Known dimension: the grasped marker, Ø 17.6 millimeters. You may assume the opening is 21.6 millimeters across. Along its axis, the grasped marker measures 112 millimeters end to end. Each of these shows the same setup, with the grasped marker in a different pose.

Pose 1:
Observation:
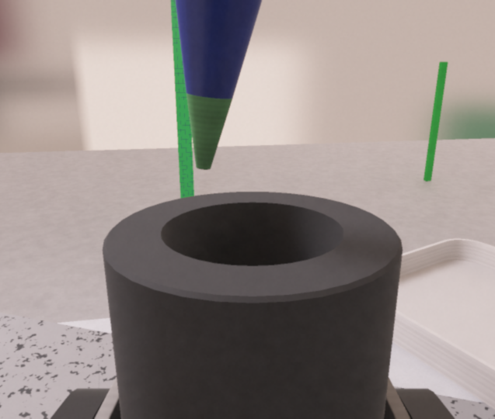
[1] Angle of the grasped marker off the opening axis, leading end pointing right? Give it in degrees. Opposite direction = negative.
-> -7

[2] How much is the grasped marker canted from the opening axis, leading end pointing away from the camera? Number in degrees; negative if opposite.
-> 3

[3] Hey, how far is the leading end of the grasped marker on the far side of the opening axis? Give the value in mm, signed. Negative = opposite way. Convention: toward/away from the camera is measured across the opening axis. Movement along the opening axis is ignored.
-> 2.5

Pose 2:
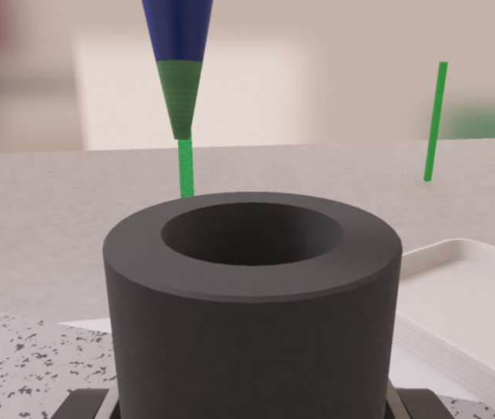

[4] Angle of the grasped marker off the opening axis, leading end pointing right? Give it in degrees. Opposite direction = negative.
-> -1

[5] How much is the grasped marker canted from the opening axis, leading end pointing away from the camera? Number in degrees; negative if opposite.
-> -6

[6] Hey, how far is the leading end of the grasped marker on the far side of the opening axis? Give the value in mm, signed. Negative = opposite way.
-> 2.6

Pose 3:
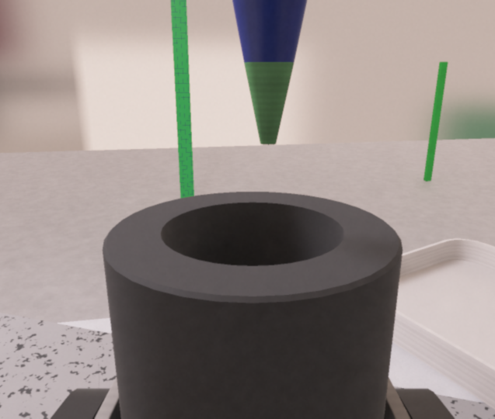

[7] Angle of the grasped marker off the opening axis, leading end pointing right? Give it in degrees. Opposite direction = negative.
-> 0

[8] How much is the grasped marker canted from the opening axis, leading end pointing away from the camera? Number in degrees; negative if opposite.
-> 0

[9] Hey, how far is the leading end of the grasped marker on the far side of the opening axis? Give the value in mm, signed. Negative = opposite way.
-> -0.9
